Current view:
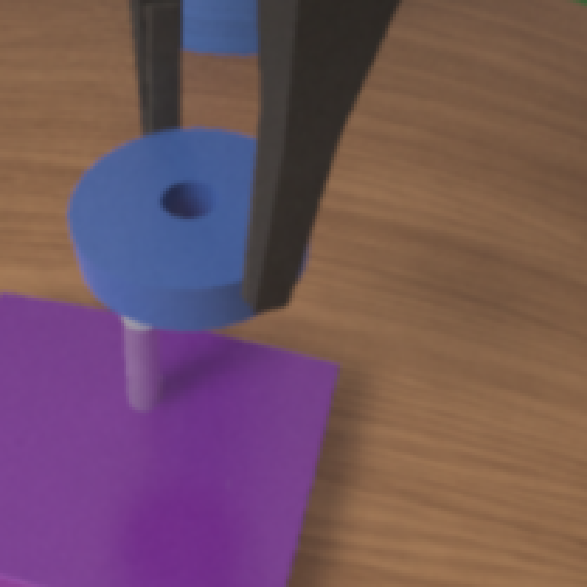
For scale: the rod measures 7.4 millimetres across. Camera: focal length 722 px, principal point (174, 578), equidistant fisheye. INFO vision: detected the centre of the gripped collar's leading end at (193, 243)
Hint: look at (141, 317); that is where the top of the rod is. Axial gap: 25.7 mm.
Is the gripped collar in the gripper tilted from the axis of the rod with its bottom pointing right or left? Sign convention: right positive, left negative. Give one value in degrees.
5

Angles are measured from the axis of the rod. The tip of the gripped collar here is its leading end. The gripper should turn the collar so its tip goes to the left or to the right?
So the tip goes to the left.
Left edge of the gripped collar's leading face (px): (79, 251)

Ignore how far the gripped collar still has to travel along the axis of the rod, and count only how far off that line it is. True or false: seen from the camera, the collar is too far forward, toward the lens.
True

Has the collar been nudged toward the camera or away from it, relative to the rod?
Toward it
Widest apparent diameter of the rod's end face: 37 px
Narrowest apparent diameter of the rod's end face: 26 px
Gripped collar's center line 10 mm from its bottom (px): (189, 200)

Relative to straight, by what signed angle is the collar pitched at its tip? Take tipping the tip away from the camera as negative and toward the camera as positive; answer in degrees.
-7°
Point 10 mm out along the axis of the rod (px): (139, 280)
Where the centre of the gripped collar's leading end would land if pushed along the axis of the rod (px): (190, 344)
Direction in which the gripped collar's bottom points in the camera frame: [0.08, 0.30, 0.95]
